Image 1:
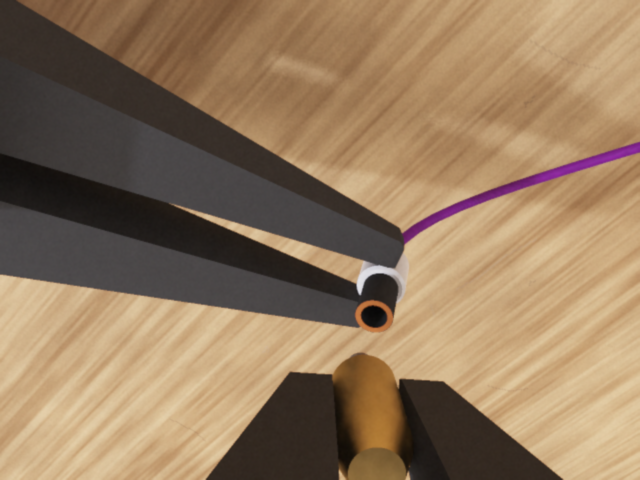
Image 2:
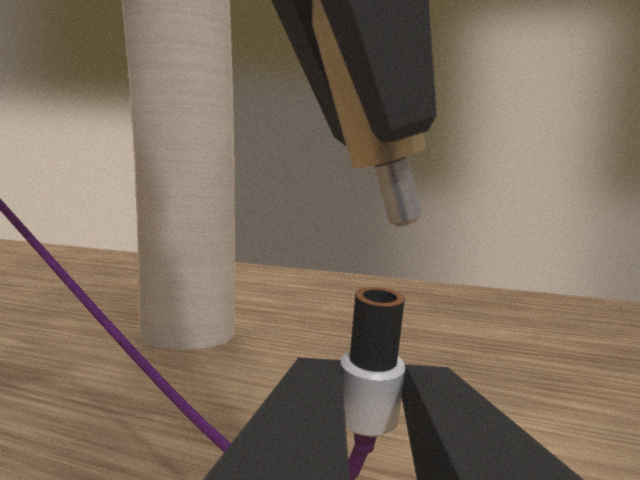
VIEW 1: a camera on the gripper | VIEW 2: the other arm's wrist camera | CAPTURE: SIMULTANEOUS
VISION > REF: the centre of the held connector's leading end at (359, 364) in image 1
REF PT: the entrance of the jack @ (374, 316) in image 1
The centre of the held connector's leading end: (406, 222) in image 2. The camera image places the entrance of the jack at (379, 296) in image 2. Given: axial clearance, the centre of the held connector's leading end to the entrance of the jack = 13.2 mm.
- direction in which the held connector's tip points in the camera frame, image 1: [0.01, -0.16, 0.99]
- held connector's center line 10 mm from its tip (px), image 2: (390, 163)
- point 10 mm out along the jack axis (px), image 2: (385, 239)
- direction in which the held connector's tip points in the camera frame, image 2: [0.28, 0.94, 0.20]
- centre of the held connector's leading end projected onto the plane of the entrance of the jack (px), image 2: (397, 297)
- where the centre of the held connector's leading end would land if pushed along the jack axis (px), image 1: (368, 326)
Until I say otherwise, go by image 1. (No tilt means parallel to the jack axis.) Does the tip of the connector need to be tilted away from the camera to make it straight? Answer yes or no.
no
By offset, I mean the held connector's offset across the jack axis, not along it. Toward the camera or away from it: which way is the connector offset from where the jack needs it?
Away
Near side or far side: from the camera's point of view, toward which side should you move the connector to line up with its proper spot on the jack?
Near side
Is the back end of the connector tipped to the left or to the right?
right
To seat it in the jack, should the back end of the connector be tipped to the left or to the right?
left
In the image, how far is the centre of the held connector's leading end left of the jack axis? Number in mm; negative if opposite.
0.6
